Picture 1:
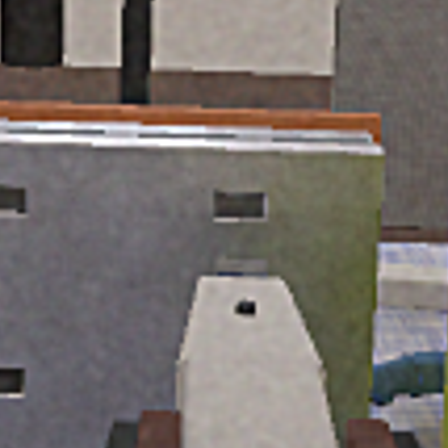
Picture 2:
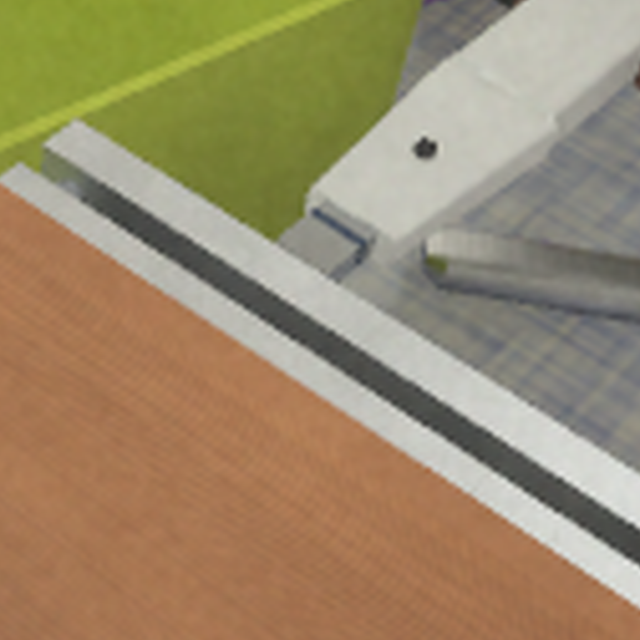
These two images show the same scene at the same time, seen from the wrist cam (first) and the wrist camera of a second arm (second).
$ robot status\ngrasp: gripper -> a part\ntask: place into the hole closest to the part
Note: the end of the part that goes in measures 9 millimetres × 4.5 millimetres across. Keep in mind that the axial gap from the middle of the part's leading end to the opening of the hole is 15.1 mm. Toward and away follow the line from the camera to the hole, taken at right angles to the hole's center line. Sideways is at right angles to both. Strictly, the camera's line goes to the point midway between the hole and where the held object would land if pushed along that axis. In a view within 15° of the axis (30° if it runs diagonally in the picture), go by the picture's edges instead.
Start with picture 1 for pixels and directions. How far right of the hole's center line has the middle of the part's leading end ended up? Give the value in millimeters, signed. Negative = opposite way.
-2.7

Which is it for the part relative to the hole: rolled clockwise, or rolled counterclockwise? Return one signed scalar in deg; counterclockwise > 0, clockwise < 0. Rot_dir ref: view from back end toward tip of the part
0

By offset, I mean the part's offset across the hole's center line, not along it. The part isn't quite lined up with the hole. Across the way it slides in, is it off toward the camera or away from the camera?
away

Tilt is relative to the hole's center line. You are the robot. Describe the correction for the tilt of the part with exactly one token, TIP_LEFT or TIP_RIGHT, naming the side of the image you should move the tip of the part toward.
TIP_LEFT

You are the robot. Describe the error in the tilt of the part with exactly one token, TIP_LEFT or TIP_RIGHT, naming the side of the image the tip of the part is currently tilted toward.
TIP_RIGHT
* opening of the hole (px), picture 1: (240, 207)
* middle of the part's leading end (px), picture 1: (239, 270)
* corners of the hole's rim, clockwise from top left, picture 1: (216, 194), (265, 195), (263, 220), (215, 218)
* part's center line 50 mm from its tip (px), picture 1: (251, 399)
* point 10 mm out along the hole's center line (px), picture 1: (244, 222)
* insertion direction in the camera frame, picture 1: [-0.04, -0.09, 1.00]
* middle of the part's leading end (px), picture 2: (297, 269)
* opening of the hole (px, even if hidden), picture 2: (233, 287)
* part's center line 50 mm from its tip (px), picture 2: (505, 99)
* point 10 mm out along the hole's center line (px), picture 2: (278, 247)
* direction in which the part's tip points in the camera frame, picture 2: [-0.70, 0.57, -0.42]
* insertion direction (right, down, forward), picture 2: [-0.68, 0.60, -0.43]
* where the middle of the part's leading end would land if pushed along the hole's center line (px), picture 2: (230, 328)
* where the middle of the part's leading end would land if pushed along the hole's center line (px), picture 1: (233, 243)

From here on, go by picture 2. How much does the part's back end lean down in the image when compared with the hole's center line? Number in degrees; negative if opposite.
2
